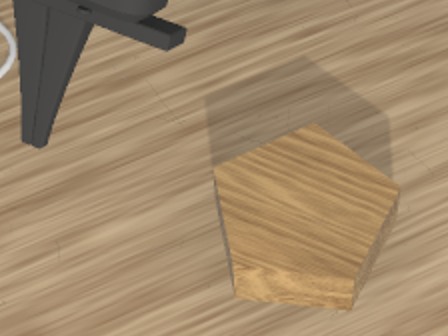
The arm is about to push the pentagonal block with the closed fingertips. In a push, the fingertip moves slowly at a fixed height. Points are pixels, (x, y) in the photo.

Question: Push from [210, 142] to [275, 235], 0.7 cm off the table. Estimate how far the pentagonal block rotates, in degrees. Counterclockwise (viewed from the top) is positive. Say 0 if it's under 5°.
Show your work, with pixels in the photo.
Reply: In the photo, it goes mostly down.
The center of mass is at [302, 220]. Projected to the push's height, it's at [302, 227].
The push's line passes left of the center of mass.
Pushing down, left of the center of mass, turns it counterclockwise.
Answer: 20
